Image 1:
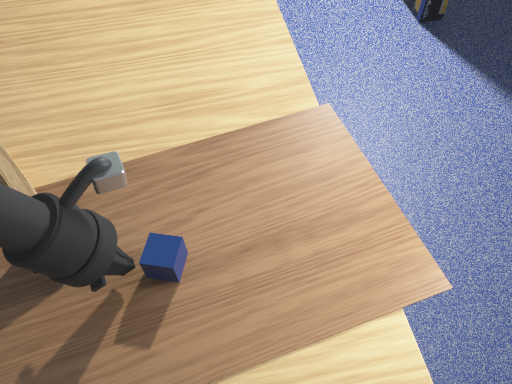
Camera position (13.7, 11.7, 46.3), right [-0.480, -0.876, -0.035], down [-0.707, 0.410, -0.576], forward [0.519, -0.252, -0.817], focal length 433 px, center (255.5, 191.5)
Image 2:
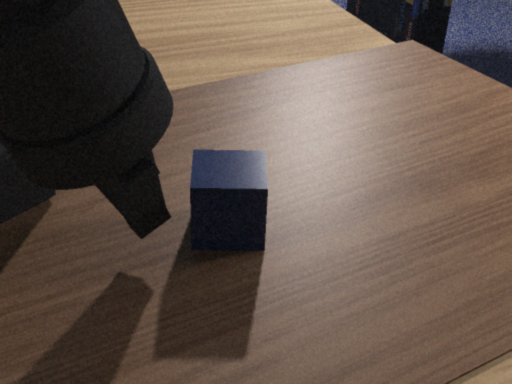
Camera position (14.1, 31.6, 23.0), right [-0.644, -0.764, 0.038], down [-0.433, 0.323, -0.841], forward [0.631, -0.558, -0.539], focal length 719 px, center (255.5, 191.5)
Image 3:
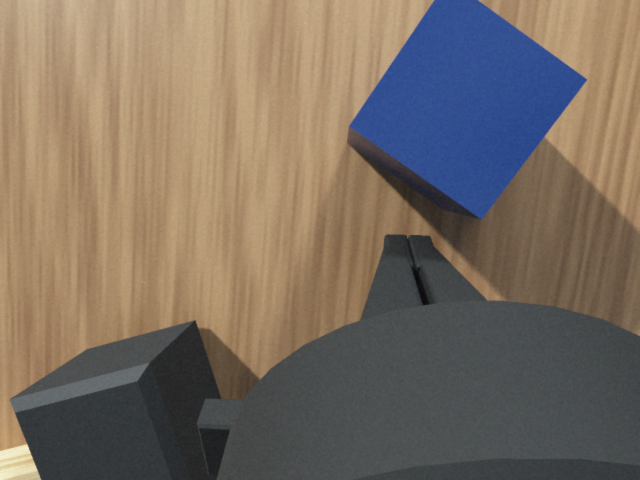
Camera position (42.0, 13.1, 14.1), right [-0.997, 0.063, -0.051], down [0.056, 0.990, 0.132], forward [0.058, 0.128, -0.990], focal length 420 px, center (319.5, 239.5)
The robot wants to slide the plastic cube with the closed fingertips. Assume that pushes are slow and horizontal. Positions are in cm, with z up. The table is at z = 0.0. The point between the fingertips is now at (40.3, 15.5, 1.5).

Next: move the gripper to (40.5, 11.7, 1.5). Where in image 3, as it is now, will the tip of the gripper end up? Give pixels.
(391, 131)

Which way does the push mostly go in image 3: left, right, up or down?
up

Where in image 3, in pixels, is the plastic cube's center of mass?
(445, 116)

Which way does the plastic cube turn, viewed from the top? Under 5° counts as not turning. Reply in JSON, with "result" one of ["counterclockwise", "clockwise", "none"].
{"result": "clockwise"}
